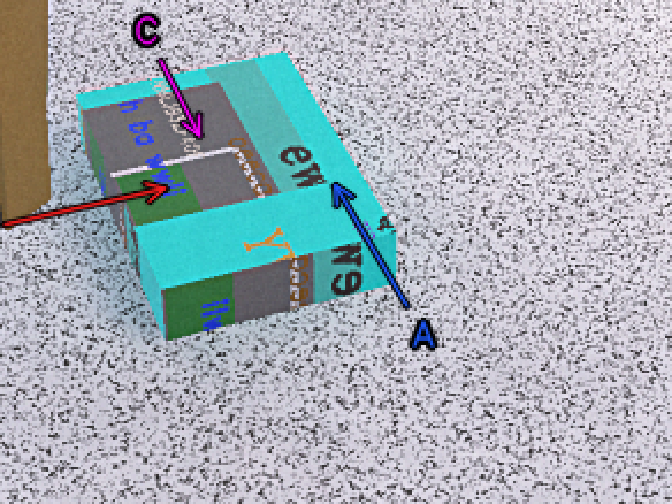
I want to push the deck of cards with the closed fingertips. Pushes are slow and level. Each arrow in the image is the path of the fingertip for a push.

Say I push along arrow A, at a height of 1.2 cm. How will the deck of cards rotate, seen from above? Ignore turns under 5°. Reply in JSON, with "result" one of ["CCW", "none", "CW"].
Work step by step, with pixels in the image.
The push goes from (407, 306) to (335, 185).
In the image, it goes mostly up.
The center of mass is at (230, 185). Projected to the push's height, it's at (229, 174).
The push's line passes right of the center of mass.
Pushing up, right of the center of mass, turns it counterclockwise.
Answer: {"result": "CCW"}
